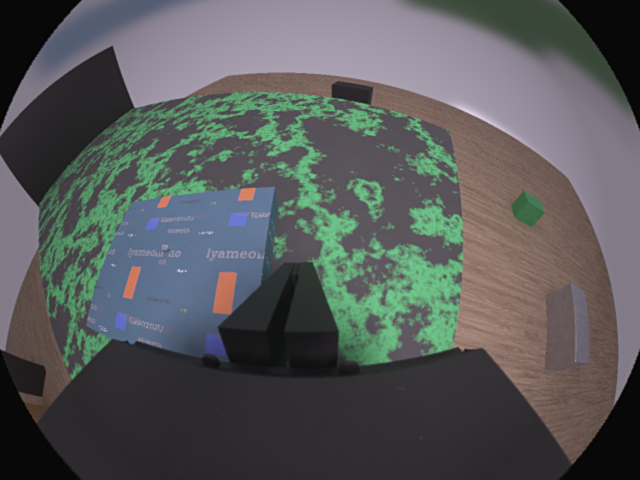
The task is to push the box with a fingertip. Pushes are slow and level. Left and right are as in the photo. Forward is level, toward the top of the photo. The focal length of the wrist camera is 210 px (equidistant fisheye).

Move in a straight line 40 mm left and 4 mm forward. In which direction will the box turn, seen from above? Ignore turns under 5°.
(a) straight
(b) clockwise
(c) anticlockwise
a

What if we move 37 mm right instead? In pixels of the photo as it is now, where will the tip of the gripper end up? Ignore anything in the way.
[362, 273]

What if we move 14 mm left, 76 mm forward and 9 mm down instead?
[288, 192]
